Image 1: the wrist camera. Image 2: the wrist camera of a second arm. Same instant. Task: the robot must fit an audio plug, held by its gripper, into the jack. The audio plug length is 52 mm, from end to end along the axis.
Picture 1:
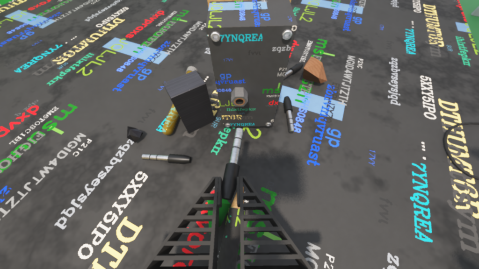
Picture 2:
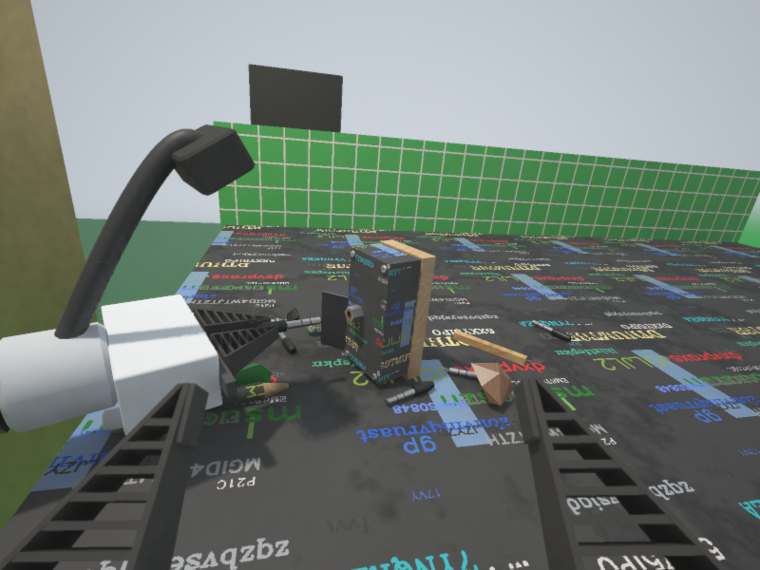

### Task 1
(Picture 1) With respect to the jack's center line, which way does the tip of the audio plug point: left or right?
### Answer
Right
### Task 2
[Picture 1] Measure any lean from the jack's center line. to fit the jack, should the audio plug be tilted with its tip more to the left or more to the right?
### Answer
left
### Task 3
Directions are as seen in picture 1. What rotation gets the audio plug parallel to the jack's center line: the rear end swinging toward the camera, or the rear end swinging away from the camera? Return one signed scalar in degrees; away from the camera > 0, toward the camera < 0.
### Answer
-1
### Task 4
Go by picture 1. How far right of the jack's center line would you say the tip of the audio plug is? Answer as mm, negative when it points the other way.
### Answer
0.0
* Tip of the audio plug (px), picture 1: (239,129)
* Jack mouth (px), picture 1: (239,101)
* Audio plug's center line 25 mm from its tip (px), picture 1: (234,159)
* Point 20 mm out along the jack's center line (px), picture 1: (239,120)
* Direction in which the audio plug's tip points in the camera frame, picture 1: [0.16, -0.85, 0.50]
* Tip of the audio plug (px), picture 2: (320,320)
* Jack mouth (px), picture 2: (349,314)
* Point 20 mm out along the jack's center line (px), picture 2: (329,319)
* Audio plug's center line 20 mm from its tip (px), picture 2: (297,323)
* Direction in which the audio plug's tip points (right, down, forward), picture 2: [0.89, -0.11, 0.45]
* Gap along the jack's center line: 28.6 mm
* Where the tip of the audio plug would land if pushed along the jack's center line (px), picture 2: (349,313)
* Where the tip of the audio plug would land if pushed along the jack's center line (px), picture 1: (239,101)
